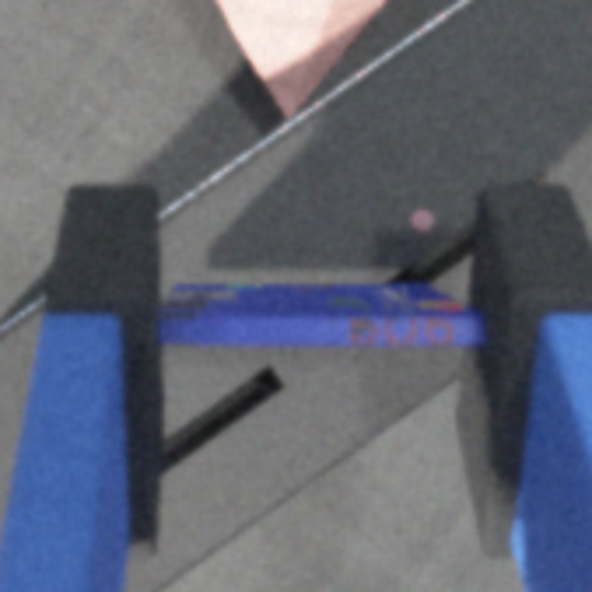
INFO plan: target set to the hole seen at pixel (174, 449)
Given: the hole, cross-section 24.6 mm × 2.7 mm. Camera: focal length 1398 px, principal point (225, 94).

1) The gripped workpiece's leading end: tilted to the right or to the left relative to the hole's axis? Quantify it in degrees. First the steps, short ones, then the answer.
Leading end at (301, 294)
30 mm back along its center line: (319, 328)
If it were straight, that would be at (319, 328)
The difference has a component of 0.0 px to the right
At about 13.53 px/mm, that's 0.0 / 13.53 = 0.0 mm
Its back end leans asin(0.0 / 30) = 0° that way
Answer: 0°

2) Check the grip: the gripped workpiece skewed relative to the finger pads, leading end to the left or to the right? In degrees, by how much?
1° right

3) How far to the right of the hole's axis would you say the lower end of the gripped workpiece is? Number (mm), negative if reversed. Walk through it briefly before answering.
Leading end at (301, 294), hole at (174, 449)
Gap along the axis ≈ 3.0 mm
Pushed straight in, it lands at (300, 292)
Its miss has a component of 125.8 px to the right
Scale that way ≈ 10.28 px/mm
Offset = 125.8 / 10.28 = 12.2 mm
Answer: 12.2

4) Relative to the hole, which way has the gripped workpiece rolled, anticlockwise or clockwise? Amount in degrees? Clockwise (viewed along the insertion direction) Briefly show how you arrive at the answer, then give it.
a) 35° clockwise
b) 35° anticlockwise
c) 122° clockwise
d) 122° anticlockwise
Across its leading end, its midline runs from (175, 294) to (427, 294)
Matched to the hole, that would run from (198, 367) to (403, 221)
So it's rolled about 35° clockwise
Answer: a

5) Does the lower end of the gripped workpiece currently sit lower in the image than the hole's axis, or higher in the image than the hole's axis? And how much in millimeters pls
15.2 mm higher

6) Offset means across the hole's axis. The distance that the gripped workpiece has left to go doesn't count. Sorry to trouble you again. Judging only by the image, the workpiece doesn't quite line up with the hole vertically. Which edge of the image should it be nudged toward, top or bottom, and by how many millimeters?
Bottom, 15.2 mm

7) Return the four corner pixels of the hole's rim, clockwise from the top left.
(62, 512), (269, 364), (286, 387), (78, 535)

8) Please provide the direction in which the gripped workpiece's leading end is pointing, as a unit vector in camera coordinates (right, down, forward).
[0.01, 0.06, 1.00]

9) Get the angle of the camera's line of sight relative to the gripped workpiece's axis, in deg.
5
